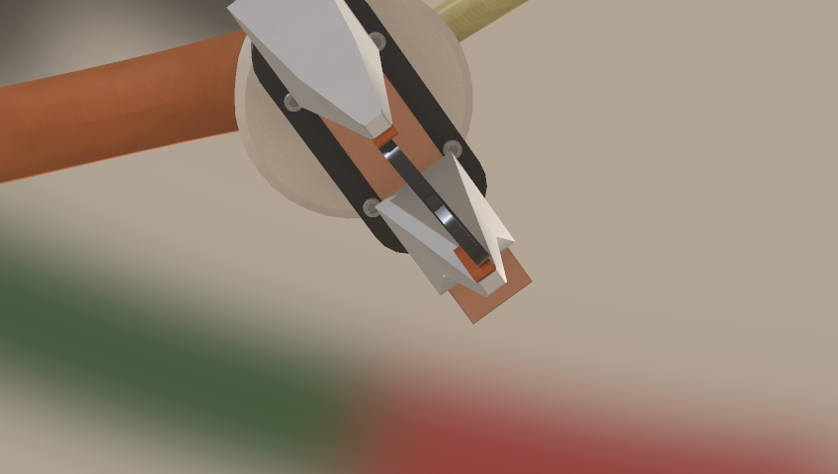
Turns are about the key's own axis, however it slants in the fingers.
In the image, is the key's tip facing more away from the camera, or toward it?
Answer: Toward

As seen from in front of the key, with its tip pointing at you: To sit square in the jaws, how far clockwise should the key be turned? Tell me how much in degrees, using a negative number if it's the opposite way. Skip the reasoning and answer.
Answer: 4

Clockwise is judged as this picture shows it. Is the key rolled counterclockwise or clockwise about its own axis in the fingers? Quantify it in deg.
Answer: 4° counterclockwise

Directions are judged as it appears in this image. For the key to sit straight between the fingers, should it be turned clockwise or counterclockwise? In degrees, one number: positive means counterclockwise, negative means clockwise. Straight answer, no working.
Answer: -4

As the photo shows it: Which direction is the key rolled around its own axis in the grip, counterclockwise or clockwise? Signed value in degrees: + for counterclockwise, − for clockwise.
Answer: 4
